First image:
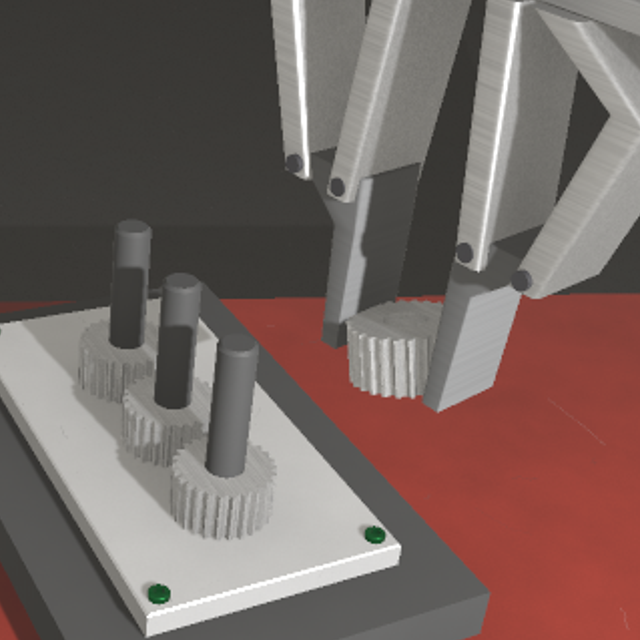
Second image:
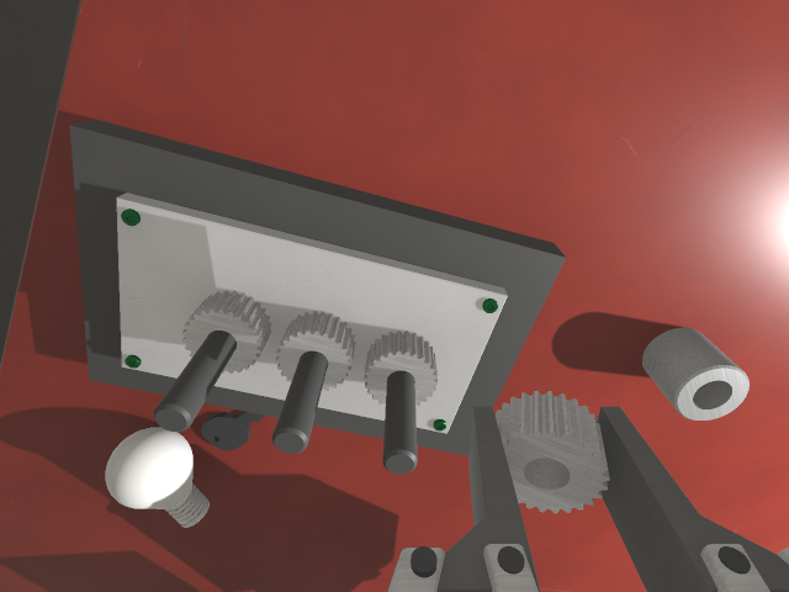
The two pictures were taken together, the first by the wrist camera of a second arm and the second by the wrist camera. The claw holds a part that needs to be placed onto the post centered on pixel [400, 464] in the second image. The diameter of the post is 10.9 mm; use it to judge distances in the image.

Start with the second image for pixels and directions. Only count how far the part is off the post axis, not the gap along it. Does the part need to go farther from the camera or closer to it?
Farther from the camera, by 11.3 mm.

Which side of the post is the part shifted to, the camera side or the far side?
The camera side, 11.3 mm.
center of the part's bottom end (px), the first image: x=407, y=374
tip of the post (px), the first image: x=238, y=342
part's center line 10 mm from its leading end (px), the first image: x=406, y=337
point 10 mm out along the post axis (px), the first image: x=242, y=309
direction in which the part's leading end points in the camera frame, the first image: [0.07, 0.93, 0.36]
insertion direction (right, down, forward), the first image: [-0.11, 0.85, 0.52]
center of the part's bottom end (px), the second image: x=545, y=431
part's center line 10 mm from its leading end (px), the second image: x=546, y=459
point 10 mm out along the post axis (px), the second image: x=399, y=493
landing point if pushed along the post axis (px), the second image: x=540, y=418
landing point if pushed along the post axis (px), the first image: x=404, y=391

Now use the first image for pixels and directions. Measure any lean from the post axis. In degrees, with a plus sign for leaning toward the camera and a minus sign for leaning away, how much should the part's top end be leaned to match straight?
+9°
